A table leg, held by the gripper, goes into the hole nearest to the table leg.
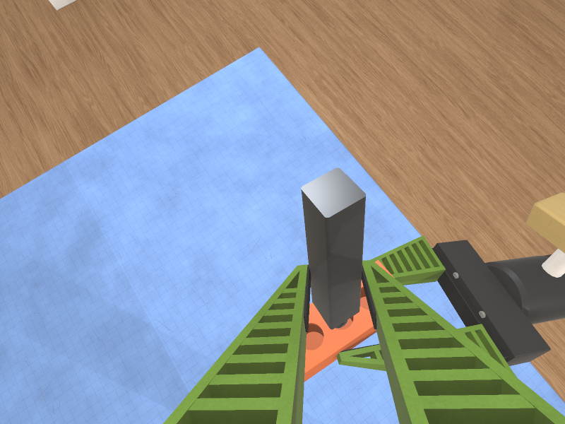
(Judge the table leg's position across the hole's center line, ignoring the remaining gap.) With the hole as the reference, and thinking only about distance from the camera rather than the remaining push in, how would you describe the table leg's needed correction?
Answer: Further from the camera

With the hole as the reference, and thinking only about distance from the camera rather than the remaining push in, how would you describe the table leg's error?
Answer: Closer to the camera than the target

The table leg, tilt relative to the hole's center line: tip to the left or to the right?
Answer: left

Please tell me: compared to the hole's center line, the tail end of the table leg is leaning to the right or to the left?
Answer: right

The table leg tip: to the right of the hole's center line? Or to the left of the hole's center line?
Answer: left

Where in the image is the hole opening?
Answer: (340, 316)

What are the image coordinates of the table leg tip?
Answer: (335, 316)

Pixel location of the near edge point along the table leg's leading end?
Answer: (336, 327)

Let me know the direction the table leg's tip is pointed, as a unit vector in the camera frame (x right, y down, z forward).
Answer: [0.14, 0.58, 0.80]

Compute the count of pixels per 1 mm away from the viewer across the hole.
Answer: 1.5

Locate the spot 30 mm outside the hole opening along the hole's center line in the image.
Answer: (339, 300)

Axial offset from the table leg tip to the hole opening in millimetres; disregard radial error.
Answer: 6.5 mm

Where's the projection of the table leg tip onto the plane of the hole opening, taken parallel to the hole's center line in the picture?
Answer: (336, 319)

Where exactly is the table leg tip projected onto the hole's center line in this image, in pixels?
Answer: (340, 313)
